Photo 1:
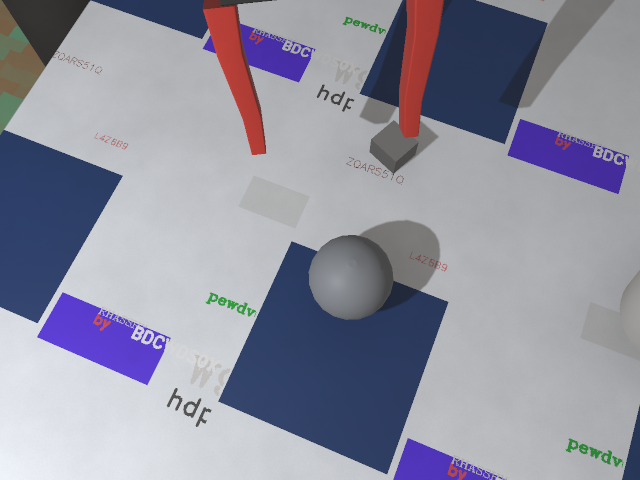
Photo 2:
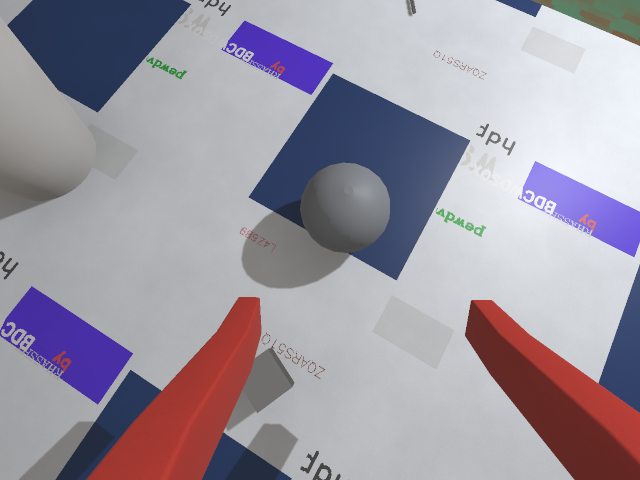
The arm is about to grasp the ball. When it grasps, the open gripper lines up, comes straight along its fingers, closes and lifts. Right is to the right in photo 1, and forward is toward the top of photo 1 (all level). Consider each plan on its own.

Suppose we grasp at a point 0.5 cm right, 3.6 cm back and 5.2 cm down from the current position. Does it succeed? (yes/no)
no

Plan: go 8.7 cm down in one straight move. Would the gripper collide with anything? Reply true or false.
true

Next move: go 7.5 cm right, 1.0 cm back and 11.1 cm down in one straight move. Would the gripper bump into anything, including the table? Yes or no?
Yes

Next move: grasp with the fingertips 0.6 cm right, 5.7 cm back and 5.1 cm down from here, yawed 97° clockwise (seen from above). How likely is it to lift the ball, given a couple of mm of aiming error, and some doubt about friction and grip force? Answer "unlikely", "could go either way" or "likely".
likely

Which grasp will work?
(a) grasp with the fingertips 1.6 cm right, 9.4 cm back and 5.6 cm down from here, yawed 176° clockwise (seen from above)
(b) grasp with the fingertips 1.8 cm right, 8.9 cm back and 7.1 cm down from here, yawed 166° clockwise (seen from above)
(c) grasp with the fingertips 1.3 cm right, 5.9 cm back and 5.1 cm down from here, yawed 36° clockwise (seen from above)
(c)

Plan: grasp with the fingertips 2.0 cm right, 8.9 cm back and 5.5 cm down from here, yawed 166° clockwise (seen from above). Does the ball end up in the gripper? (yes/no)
no

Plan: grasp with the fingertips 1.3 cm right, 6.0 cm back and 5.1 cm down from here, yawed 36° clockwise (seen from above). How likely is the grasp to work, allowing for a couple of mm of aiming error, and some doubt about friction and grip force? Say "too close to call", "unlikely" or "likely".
likely
